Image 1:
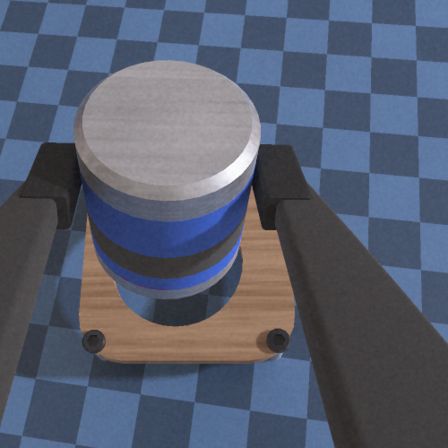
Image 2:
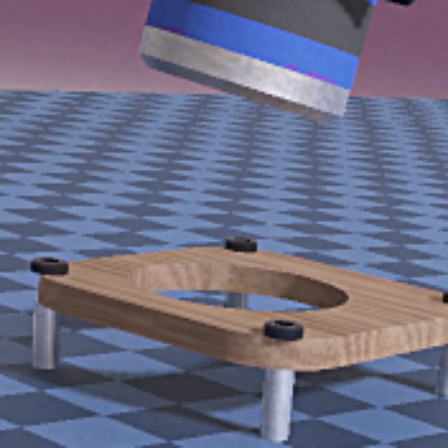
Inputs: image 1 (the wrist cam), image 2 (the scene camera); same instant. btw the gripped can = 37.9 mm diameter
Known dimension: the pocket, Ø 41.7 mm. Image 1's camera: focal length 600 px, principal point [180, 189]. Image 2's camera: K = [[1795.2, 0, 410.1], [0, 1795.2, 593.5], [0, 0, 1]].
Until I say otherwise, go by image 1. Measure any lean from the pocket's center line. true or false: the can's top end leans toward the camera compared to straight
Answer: false
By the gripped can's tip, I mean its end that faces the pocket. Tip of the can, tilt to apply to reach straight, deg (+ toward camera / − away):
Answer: -9.2°
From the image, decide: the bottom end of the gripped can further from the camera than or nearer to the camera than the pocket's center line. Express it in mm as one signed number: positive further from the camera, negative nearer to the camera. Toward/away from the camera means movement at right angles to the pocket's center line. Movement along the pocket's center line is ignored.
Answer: -5
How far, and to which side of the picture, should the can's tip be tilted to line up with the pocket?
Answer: 7.9° to the right
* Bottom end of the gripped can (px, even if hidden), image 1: [166, 236]
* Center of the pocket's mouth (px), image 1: [176, 260]
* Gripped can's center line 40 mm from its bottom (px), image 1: [167, 133]
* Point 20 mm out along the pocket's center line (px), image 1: [171, 238]
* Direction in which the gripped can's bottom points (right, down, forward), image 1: [-0.02, 0.59, 0.81]
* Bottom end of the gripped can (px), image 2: [238, 95]
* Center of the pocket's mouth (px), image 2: [239, 286]
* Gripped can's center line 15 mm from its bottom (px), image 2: [261, 12]
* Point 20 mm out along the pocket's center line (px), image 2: [248, 179]
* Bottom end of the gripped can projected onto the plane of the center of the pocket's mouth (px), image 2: [222, 288]
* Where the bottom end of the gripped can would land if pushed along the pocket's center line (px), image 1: [177, 276]
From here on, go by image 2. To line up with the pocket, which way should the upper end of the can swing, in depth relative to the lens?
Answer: Toward the lens
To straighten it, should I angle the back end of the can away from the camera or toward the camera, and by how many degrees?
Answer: Toward the camera, 5.1 degrees
